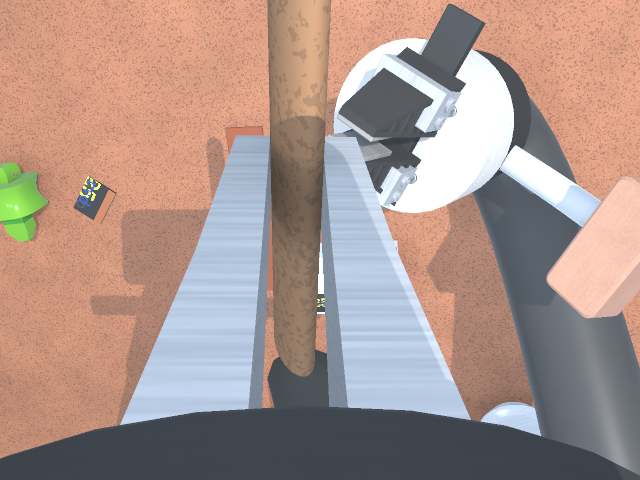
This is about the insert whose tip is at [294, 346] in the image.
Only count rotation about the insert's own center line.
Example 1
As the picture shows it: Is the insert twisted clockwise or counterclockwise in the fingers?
counterclockwise
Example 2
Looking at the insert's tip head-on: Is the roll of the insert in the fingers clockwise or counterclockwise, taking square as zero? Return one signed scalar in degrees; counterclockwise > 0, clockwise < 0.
-17
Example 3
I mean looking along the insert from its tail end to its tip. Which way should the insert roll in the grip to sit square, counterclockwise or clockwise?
clockwise
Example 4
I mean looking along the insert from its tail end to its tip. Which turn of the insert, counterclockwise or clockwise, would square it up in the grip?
clockwise
